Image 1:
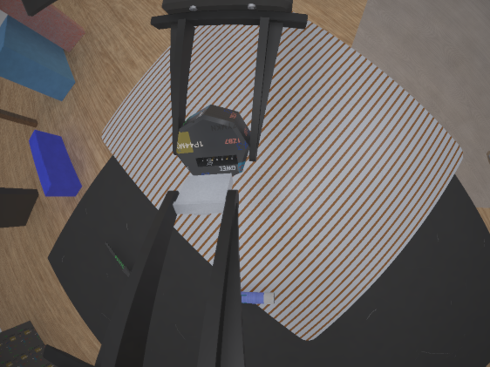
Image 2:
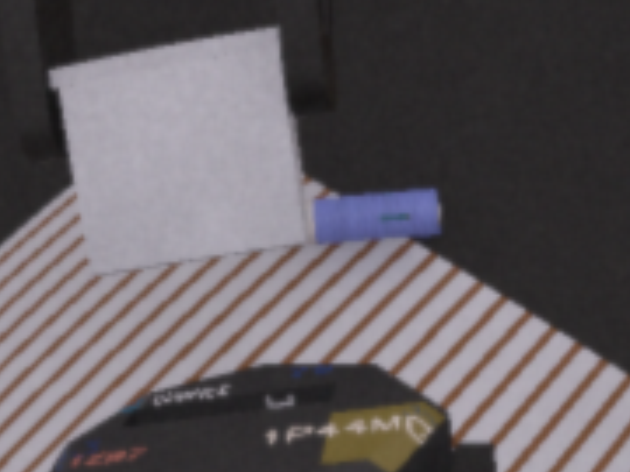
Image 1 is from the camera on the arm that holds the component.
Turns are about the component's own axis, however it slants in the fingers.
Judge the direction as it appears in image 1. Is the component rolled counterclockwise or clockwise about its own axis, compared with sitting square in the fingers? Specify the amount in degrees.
3° counterclockwise
